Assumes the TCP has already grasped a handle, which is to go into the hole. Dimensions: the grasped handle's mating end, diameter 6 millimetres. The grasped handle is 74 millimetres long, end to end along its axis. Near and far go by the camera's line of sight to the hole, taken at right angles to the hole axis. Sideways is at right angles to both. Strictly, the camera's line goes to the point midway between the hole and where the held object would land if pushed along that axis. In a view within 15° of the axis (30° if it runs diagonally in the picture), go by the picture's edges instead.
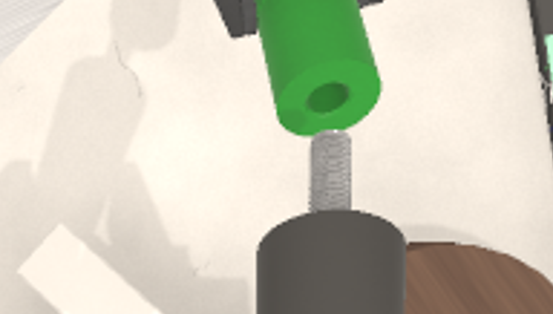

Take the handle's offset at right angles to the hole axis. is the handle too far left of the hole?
yes

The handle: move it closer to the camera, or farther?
Farther

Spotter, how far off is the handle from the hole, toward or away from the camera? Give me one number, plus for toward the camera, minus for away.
+4.9 mm

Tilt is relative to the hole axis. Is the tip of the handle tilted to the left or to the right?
The tip is tilted to the right.

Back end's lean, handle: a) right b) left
b

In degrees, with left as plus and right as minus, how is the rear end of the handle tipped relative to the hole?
+10.4°
